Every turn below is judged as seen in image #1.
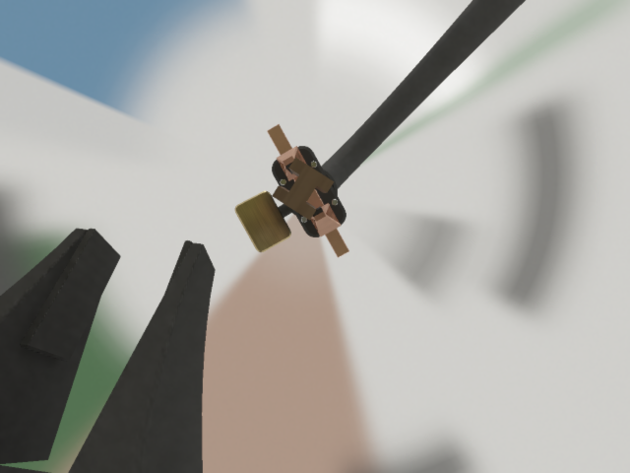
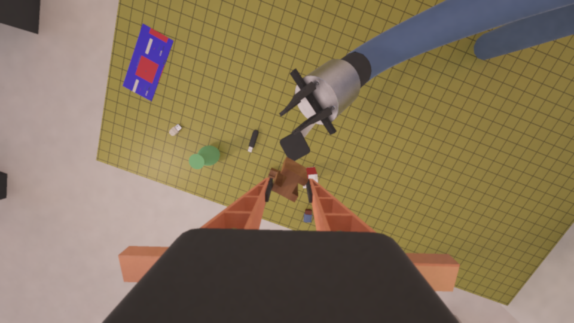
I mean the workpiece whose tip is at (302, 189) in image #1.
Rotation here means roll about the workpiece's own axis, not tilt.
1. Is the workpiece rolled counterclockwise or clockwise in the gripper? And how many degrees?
28° counterclockwise
